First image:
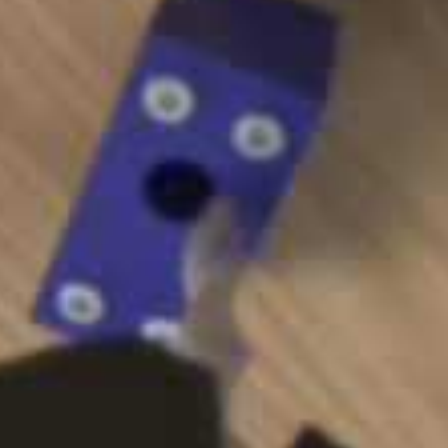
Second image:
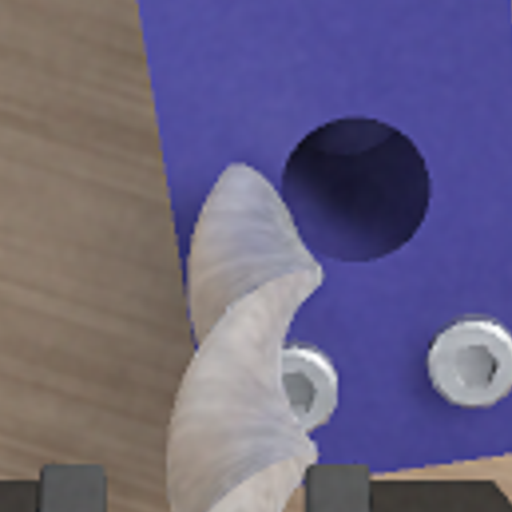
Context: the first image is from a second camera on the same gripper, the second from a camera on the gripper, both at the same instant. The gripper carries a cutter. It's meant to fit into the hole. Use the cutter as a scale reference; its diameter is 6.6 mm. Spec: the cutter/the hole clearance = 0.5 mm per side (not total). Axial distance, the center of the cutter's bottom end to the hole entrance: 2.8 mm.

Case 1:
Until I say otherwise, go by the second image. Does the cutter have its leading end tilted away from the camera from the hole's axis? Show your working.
If it were straight, the cutter would be seen about 18° from end-on
It's seen about 27° from end-on
Its back end leans 27 - 18 = 9° away from the camera, so its leading end points toward the camera
=> no

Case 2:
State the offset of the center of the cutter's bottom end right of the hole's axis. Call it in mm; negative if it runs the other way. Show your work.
Leading end at (260, 219), hole at (355, 189)
Gap along the axis ≈ 2.8 mm
Pushed straight in, it lands at (259, 201)
Its miss has a component of 96.6 px left
Scale that way ≈ 19.63 px/mm
Offset = 96.6 / 19.63 = 4.9 mm
=> -4.9

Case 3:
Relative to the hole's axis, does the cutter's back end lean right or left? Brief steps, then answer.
Leading end at (260, 219)
20 mm back along its center line: (244, 425)
If it were straight, that would be at (264, 365)
The difference has a component of 24.1 px left
At about 22.68 px/mm, that's 24.1 / 22.68 = 1.1 mm
Its back end leans asin(1.1 / 20) = 3° that way, so its leading end points right
=> left

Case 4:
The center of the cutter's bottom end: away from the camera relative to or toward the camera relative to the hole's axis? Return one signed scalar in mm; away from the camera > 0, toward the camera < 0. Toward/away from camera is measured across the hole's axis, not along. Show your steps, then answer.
The second image: leading end at (260, 219), hole at (355, 189)
The first image: leading end at (221, 225), hole at (179, 191)
Let g be the gap along the axis, d the offset away from the second image's camera, and s the offset to the right in the second image
s ≈ -4.9 mm
In the second image it looks 0.9 mm out along the axis: 0.31 g + 0.95 d + 0.04 s = 0.9
In the first image it looks 2.0 mm out along the axis: 0.52 g - 0.84 d - 0.15 s = 2.0
Solving: g = 2.8 mm, d = 0.2 mm
=> 0.2
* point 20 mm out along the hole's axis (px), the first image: (144, 303)
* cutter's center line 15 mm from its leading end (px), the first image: (217, 297)
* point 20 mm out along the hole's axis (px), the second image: (372, 329)
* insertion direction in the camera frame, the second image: [0.00, -0.13, 0.99]
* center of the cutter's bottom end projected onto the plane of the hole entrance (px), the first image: (225, 211)
